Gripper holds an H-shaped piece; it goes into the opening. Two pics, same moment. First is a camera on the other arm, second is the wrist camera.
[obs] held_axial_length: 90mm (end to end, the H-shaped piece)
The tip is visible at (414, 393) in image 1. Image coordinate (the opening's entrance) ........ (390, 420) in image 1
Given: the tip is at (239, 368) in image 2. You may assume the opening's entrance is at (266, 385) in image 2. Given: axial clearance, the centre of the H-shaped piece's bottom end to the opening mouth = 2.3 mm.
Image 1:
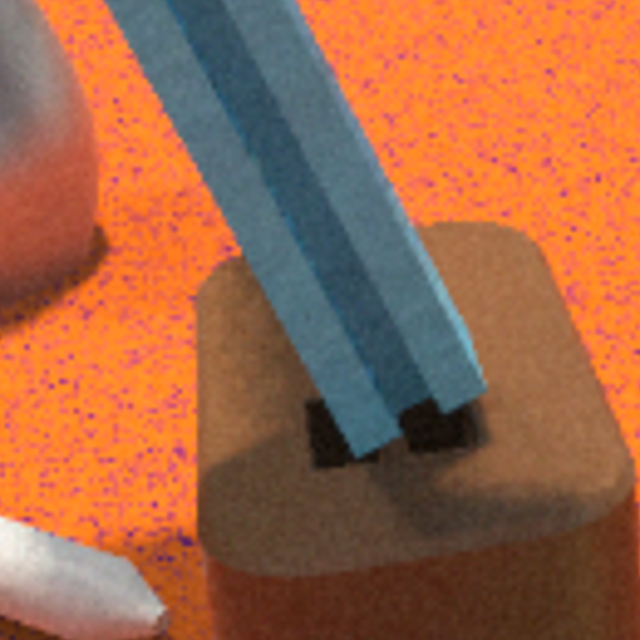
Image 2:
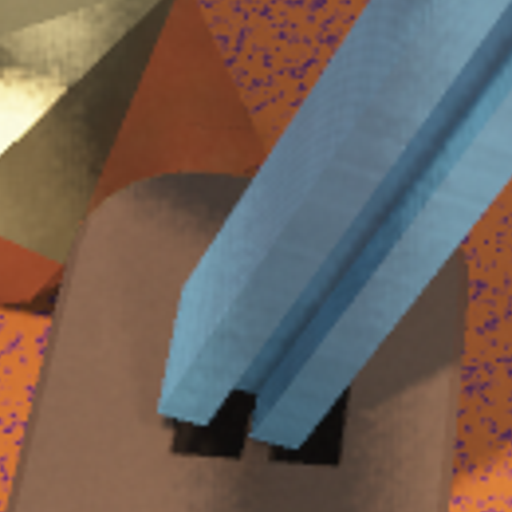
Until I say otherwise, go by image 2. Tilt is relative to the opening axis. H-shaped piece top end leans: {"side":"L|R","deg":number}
{"side":"R","deg":20}
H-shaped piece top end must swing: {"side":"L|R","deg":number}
{"side":"L","deg":20}
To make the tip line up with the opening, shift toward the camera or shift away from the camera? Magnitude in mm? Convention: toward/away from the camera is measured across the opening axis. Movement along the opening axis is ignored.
Toward, 0.5 mm
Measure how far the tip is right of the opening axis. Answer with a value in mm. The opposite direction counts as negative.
-2.3
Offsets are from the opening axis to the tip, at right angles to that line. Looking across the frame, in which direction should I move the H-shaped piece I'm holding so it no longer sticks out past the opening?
To the right.
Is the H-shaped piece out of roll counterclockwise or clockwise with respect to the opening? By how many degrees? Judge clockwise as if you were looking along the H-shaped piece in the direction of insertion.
0°
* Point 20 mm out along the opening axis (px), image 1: (368, 210)
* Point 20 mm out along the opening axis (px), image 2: (267, 255)
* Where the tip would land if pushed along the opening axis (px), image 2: (239, 382)
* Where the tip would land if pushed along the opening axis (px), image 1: (417, 417)
